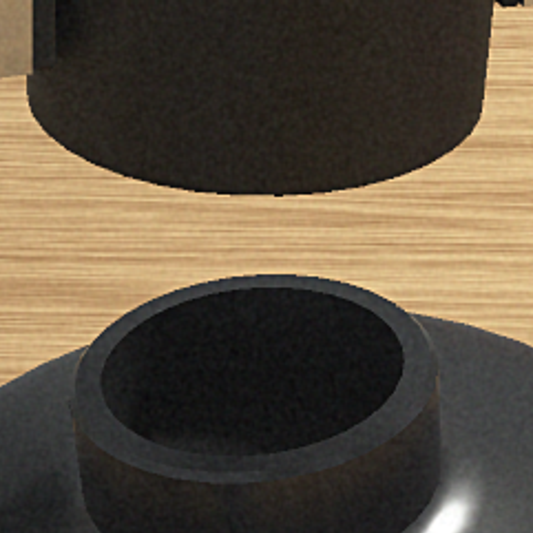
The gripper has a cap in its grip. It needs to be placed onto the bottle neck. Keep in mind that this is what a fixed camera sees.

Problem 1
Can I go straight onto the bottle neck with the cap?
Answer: No. Swing the cap's tail end 7° left and 3° toward the camera, pivoting on its leading end. Shift the cap 2.1 mm left and 3.4 mm toward the camera. Then push it straight on.
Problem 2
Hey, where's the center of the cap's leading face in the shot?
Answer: (253, 95)
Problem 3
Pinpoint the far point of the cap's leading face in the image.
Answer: (244, 6)
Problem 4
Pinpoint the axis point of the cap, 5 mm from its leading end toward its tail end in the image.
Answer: (256, 34)
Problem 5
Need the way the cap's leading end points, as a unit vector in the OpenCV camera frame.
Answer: [0.01, 0.79, 0.61]
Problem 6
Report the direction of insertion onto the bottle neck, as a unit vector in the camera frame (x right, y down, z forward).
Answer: [0.13, 0.76, 0.63]
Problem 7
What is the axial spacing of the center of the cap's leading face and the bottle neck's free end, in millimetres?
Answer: 23.3
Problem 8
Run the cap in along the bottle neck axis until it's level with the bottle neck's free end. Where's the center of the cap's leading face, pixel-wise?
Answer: (273, 343)
